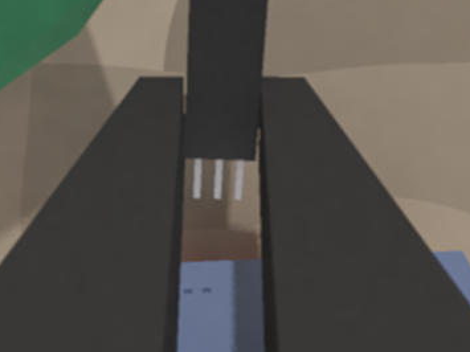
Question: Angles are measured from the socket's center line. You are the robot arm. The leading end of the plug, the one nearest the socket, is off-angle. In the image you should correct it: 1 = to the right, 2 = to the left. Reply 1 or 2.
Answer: 2
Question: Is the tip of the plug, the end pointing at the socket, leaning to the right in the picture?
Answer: Yes
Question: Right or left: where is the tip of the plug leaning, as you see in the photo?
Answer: right
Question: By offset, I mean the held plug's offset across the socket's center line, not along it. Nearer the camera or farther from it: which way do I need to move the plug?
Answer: Farther from it.
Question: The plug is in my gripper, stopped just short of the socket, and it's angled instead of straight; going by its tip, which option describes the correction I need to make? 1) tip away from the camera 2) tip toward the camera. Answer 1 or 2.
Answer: 2
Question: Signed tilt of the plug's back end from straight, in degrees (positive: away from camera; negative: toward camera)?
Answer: -5°
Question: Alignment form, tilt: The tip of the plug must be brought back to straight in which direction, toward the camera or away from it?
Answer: The tip must be brought back 5° toward the camera.
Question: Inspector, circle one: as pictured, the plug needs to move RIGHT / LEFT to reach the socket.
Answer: Left
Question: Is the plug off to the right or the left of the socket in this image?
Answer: The right
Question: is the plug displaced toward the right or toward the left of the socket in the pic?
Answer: toward the right
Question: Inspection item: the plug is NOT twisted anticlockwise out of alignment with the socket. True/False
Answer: True
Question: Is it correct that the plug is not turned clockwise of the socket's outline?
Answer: No
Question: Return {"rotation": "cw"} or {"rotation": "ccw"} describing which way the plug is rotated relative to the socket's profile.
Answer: {"rotation": "cw"}
